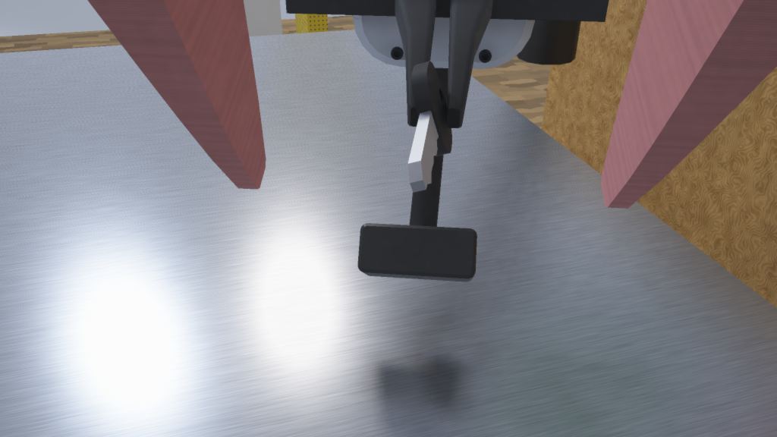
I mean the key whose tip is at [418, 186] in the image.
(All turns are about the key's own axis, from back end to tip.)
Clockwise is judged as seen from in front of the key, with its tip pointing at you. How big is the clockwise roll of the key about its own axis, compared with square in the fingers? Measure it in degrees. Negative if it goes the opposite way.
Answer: -18
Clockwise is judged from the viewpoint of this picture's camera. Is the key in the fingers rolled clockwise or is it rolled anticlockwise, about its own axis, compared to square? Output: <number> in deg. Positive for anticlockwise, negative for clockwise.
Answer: +18
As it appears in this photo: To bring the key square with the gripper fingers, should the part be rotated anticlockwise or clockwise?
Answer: Clockwise
